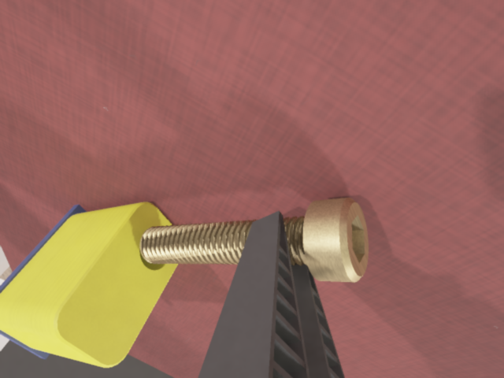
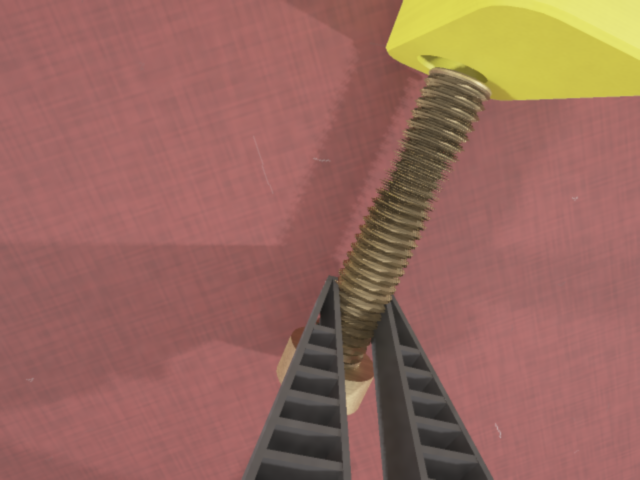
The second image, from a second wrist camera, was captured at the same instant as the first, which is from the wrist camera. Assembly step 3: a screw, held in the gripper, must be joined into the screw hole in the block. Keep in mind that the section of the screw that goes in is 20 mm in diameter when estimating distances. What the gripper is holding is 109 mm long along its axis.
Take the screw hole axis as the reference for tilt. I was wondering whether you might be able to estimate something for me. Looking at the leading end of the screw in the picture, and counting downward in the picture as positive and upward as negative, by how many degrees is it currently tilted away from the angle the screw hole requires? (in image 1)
-2°
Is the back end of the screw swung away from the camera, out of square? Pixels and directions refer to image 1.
Yes
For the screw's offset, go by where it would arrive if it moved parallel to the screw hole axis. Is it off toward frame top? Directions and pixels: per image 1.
Yes
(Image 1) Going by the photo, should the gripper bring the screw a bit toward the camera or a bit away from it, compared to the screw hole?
A bit away from the camera, 3 mm.
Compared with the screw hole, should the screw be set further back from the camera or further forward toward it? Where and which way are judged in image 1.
Further back
